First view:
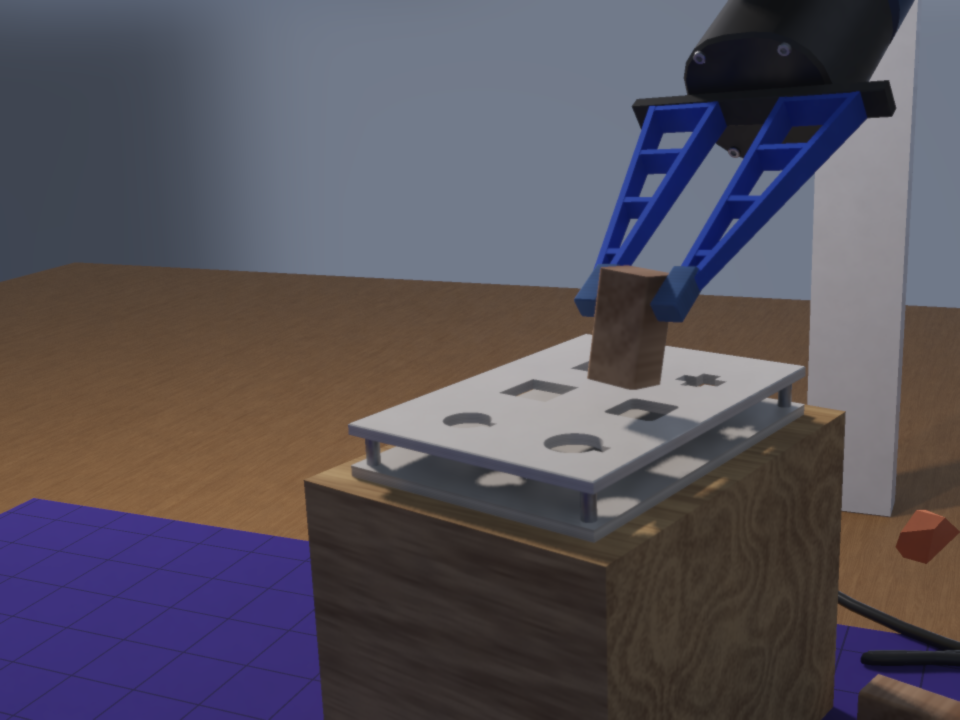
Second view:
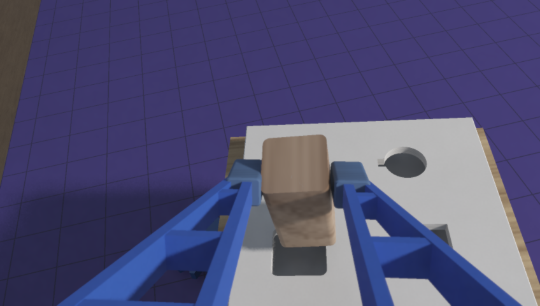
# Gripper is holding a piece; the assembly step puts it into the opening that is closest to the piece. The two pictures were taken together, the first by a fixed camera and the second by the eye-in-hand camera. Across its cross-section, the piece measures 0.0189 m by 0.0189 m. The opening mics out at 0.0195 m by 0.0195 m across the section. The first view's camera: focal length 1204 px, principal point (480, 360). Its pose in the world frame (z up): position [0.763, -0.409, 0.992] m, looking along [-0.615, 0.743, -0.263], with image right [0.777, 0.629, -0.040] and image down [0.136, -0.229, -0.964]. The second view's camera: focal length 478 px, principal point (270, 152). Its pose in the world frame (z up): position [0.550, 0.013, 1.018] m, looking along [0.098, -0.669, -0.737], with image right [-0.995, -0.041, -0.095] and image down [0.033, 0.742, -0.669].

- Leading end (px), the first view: (623, 381)
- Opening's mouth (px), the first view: (641, 409)
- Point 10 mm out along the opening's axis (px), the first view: (641, 381)
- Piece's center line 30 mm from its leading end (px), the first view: (635, 292)
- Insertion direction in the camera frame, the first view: [0.04, 0.96, 0.26]
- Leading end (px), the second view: (307, 221)
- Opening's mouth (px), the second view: (298, 250)
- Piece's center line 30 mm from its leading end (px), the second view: (297, 176)
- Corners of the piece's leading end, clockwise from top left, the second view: (281, 198), (334, 195), (336, 245), (280, 247)
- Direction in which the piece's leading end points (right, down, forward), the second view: [0.17, 0.56, 0.81]
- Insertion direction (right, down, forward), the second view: [0.10, 0.67, 0.74]
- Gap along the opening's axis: 10.7 mm
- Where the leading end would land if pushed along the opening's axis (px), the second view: (308, 237)
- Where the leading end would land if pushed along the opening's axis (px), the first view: (624, 411)
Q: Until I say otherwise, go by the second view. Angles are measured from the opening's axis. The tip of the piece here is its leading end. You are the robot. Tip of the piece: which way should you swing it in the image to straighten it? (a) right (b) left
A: b
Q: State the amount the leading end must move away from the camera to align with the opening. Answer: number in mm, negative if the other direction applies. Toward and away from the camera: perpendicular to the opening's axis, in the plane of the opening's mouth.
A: -5.2
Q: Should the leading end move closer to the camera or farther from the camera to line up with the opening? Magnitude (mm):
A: Closer, 5.2 mm
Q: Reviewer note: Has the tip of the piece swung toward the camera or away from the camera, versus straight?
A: The tip has swung 8° away from the camera.
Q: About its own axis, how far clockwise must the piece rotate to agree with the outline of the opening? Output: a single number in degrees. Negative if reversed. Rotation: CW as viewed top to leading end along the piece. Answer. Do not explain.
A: -1
